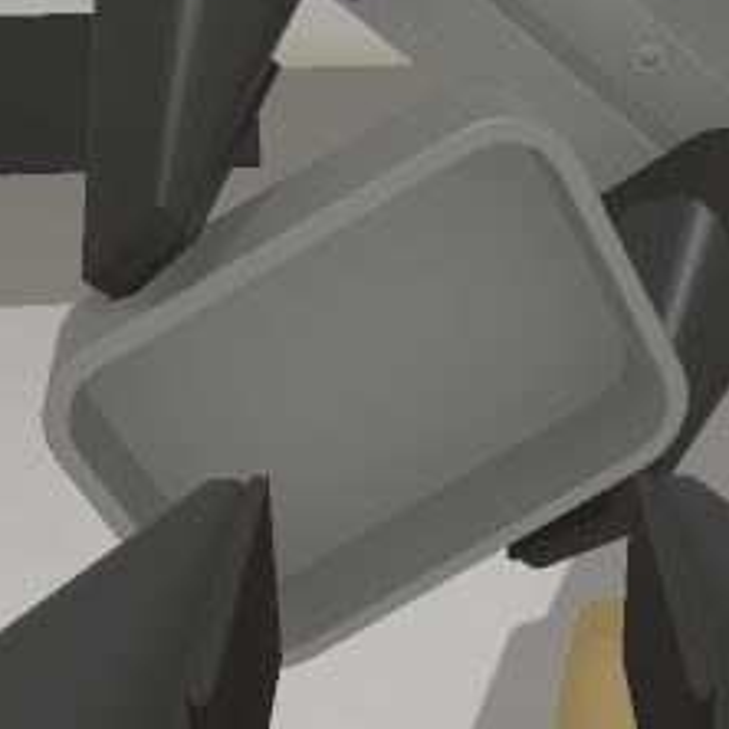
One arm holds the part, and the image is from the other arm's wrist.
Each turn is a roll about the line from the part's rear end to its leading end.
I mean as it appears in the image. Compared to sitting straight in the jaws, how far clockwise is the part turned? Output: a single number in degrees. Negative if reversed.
22

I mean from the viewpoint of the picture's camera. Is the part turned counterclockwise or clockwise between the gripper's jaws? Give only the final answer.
clockwise

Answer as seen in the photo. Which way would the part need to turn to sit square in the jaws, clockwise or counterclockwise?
counterclockwise

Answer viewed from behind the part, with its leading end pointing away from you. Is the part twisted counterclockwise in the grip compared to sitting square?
yes
